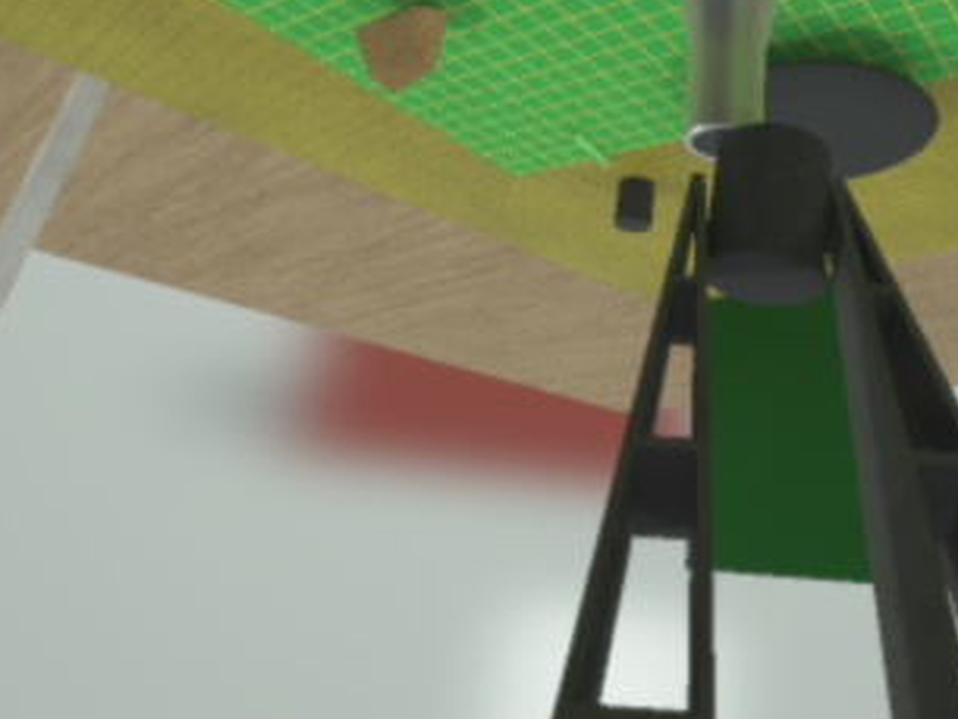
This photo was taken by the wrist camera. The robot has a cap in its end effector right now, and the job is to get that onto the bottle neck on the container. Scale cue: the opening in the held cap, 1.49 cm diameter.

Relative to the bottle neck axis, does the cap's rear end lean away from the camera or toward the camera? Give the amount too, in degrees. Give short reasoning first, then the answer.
Leading end at (773, 153)
20 mm back along its center line: (764, 260)
If it were straight, that would be at (773, 265)
The difference has a component of 3.8 px toward the camera
At about 2.11 px/mm, that's 3.8 / 2.11 = 1.8 mm
Its rear end leans asin(1.8 / 20) = 5° that way, so its leading end points away from the camera
=> toward, 5 deg

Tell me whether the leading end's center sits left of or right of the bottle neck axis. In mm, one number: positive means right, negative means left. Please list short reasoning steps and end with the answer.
Leading end at (773, 153), bottle neck at (723, 144)
Gap along the axis ≈ 1.5 mm
Pushed straight on, it lands at (773, 145)
Its miss has a component of 50.8 px right
Scale that way ≈ 5.77 px/mm
Offset = 50.8 / 5.77 = 8.8 mm
=> 8.8

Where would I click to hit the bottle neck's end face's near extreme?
(722, 125)

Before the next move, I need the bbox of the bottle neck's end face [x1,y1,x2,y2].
[684, 125, 763, 161]

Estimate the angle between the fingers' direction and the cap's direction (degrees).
20 deg
